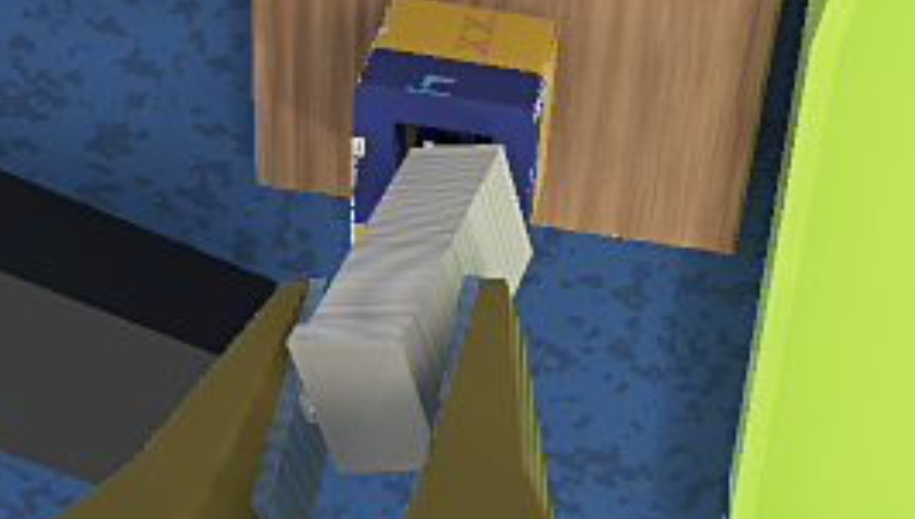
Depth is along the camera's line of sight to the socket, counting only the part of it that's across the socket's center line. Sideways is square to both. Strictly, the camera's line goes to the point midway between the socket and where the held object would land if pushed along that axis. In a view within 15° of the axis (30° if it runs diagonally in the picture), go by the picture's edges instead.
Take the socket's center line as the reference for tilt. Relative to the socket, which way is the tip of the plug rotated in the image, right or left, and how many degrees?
Right, 6.6 degrees
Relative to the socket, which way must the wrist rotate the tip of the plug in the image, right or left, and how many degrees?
Left, 6.6 degrees
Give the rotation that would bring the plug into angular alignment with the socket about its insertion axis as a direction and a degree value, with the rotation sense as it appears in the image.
clockwise 17.6 deg
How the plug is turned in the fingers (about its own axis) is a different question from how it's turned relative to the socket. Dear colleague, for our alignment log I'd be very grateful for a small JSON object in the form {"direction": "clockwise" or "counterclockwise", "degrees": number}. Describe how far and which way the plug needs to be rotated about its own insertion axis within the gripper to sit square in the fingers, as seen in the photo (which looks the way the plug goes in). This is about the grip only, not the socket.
{"direction": "clockwise", "degrees": 5.2}
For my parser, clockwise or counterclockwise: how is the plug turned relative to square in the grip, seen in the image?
counterclockwise
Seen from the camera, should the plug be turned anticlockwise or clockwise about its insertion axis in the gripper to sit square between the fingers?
Clockwise
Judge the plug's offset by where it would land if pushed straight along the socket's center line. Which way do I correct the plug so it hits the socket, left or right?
left
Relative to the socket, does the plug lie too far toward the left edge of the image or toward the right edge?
It lies too far toward the right edge.
